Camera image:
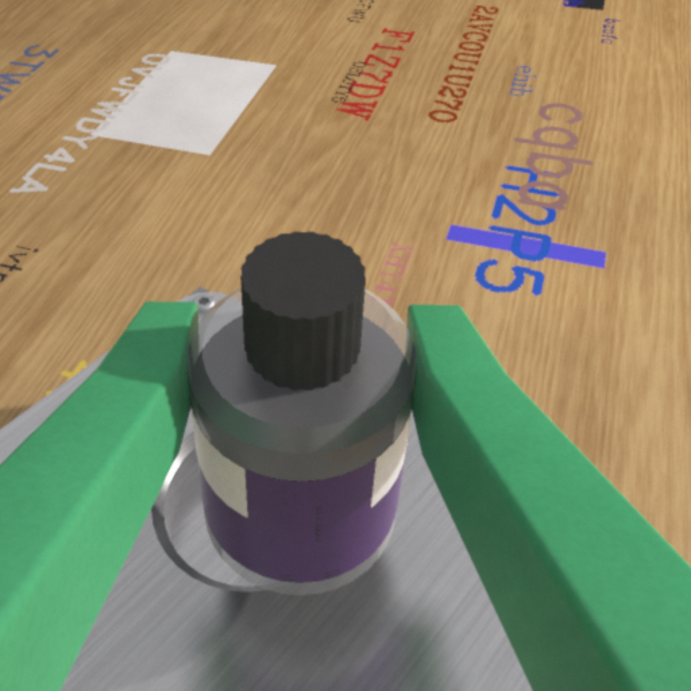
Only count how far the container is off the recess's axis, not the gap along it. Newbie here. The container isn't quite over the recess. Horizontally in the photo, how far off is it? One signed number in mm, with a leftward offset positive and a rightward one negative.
-6.7 mm
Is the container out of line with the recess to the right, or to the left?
right
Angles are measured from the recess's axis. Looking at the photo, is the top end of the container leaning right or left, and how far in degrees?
Right, 2.8°
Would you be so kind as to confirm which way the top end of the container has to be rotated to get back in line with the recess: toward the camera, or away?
Away
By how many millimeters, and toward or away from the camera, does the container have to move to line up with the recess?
10.7 mm away from the camera.
